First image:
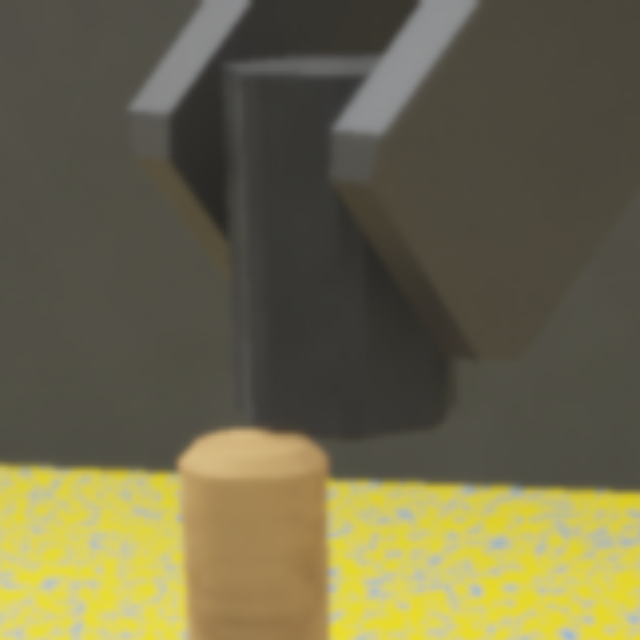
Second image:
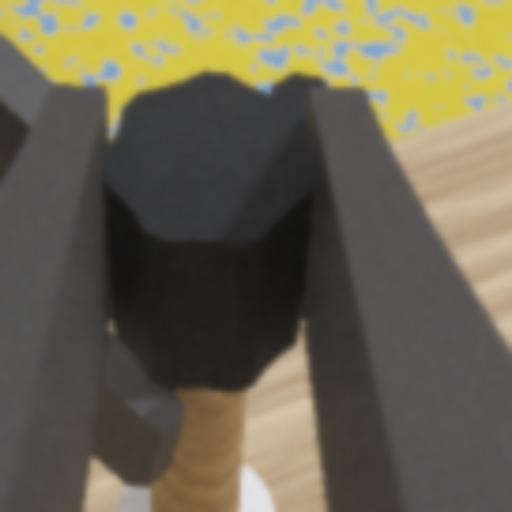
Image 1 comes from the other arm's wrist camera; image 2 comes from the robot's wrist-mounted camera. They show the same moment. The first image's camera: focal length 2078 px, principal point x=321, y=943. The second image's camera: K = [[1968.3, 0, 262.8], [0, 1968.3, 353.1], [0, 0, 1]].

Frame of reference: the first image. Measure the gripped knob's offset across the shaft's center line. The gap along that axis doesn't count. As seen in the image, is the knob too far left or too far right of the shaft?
Too far right
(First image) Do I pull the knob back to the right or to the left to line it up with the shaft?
left
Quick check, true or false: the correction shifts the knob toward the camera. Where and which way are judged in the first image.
True
